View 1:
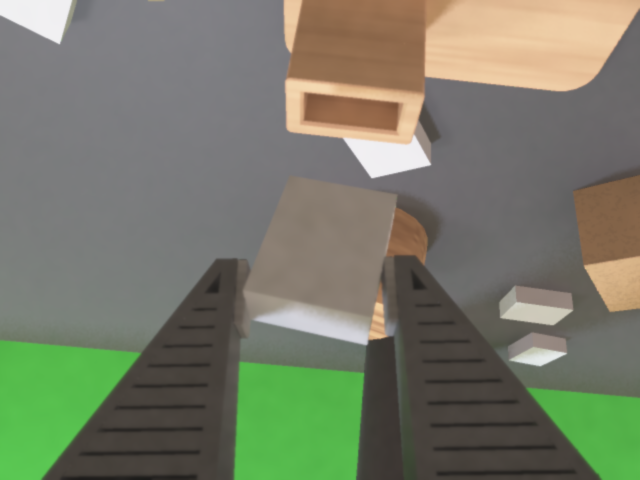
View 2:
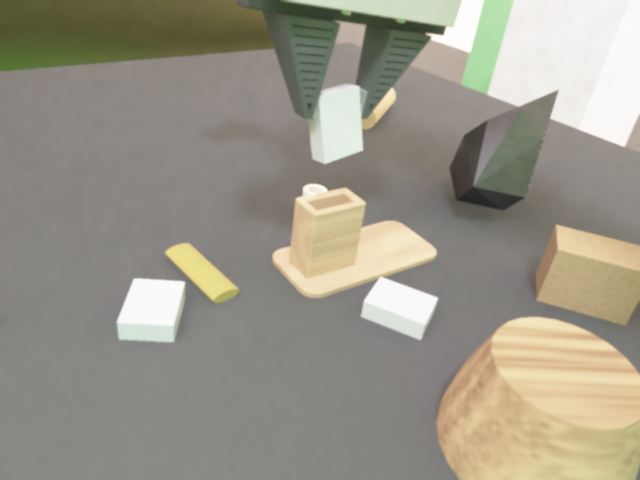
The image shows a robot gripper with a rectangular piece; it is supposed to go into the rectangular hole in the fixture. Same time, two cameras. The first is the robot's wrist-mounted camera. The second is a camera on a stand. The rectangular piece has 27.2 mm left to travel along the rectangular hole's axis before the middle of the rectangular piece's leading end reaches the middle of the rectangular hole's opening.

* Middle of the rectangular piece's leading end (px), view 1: [341, 200]
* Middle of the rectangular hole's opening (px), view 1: [351, 114]
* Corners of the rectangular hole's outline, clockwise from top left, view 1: [303, 94], [403, 105], [396, 133], [303, 123]
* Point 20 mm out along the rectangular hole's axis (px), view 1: [344, 176]
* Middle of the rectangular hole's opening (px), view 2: [331, 200]
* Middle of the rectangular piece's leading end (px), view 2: [337, 154]
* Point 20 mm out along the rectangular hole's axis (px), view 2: [336, 167]
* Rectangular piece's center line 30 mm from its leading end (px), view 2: [333, 96]
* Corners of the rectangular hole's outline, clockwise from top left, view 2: [306, 200], [344, 192], [355, 200], [317, 209]
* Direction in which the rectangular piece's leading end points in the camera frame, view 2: [0.09, 0.87, 0.48]
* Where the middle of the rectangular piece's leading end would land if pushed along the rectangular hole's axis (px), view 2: [331, 200]
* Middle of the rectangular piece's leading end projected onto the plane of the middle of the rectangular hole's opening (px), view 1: [351, 114]

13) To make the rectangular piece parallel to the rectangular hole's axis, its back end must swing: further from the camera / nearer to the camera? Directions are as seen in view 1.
Further

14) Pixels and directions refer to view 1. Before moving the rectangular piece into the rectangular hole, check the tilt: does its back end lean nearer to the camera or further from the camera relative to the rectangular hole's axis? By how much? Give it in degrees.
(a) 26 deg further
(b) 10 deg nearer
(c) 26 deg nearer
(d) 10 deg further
b

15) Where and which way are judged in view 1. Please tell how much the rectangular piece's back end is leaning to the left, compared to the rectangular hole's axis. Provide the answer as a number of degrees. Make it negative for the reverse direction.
+8

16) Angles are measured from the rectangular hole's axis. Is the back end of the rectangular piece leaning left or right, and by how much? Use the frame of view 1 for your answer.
Left, 8°

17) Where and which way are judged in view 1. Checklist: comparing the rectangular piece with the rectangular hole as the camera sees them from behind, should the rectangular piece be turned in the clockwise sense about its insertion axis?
Yes

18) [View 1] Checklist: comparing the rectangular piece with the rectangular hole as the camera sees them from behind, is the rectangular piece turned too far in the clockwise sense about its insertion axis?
No

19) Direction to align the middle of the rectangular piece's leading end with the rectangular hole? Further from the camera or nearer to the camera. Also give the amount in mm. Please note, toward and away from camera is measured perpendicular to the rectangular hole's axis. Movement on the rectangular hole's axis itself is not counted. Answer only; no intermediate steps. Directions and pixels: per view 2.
0 mm
